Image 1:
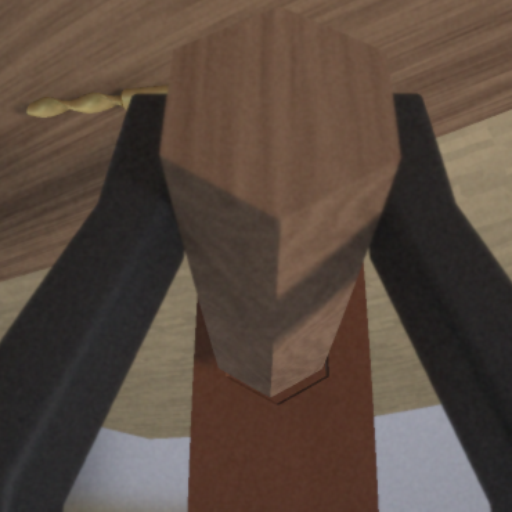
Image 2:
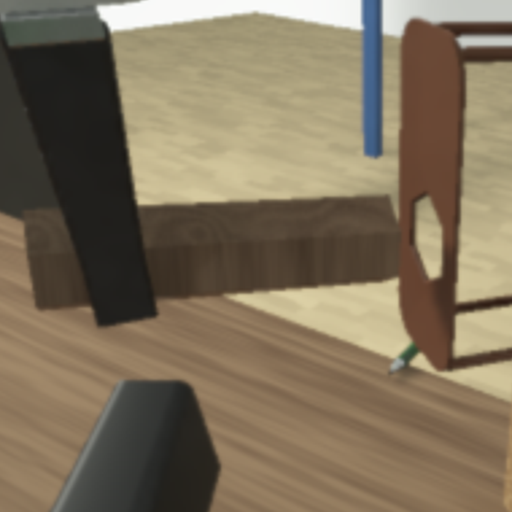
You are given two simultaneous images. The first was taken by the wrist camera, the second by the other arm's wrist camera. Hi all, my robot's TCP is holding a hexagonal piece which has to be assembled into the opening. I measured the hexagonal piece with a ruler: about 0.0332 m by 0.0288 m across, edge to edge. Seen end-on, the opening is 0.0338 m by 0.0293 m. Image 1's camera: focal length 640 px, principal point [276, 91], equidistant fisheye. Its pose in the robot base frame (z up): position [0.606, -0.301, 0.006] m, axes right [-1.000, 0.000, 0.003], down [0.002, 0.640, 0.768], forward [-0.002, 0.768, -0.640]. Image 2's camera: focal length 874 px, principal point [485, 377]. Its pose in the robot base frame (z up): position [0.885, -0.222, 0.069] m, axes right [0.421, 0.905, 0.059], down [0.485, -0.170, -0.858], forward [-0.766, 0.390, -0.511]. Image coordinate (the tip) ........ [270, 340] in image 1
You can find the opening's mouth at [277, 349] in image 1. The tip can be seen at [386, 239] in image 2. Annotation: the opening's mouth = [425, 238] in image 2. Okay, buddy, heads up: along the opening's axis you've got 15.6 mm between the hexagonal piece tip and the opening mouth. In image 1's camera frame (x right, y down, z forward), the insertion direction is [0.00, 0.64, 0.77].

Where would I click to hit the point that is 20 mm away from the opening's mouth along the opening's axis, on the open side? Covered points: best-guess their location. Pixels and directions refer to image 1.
[277, 329]

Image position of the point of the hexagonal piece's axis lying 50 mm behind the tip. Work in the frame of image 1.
[273, 280]

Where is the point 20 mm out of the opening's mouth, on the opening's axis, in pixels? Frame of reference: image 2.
[373, 244]

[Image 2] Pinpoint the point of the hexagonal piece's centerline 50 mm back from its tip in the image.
[244, 248]

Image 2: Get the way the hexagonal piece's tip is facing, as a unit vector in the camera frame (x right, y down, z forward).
[0.91, -0.12, 0.40]

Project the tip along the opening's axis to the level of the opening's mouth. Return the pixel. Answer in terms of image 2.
[427, 234]

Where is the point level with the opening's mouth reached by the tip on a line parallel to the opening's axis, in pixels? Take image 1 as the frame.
[270, 355]

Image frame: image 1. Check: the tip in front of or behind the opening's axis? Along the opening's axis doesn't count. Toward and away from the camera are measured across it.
In front

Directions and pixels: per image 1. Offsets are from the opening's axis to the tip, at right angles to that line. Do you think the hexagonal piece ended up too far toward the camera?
Yes

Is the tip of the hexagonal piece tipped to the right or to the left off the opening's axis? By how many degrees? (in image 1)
Left, 1°

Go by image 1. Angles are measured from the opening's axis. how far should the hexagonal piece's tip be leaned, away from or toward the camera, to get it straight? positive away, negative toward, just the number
-2°

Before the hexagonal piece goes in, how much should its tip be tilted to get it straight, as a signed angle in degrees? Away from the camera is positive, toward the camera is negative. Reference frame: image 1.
-2°

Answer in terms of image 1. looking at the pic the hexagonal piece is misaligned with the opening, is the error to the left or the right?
to the left

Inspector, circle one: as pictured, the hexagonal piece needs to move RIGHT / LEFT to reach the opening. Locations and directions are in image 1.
Right
